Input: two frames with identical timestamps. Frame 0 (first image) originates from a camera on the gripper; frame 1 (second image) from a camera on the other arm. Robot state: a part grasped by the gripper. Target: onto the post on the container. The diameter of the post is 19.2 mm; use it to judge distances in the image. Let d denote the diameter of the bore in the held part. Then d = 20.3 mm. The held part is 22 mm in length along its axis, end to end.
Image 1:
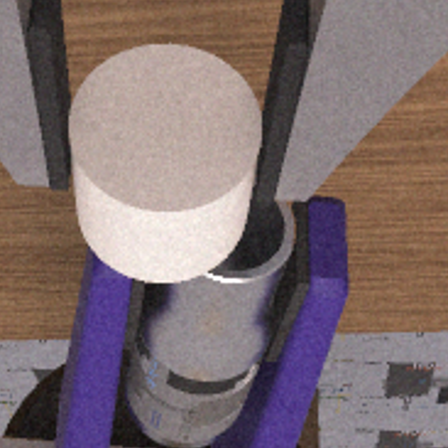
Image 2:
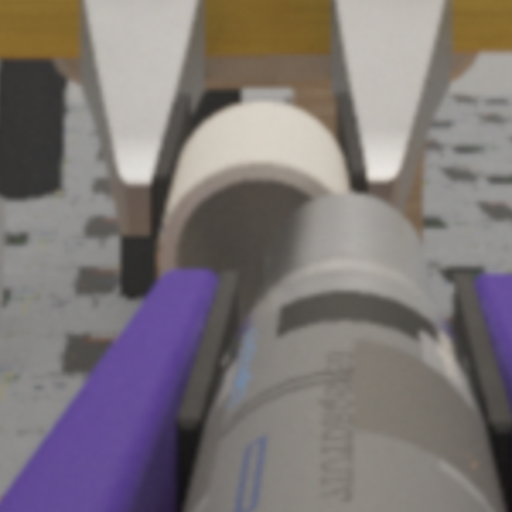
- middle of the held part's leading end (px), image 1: [162, 204]
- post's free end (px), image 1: [232, 223]
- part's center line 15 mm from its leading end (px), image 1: [164, 153]
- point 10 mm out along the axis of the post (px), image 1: [242, 187]
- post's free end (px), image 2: [346, 272]
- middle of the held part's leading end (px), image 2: [258, 259]
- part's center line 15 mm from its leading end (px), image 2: [260, 207]
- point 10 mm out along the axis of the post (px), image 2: [346, 240]
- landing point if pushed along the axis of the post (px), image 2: [255, 271]
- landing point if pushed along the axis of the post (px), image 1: [160, 217]

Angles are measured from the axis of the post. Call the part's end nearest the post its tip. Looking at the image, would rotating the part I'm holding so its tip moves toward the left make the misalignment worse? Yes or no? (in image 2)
No

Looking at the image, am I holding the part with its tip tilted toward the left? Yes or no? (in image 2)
No

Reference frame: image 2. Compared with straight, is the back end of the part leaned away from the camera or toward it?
Toward the camera

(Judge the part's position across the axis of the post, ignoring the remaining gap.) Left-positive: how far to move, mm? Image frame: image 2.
-10.7 mm

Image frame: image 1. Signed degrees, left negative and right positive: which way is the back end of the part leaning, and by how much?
-3.2°
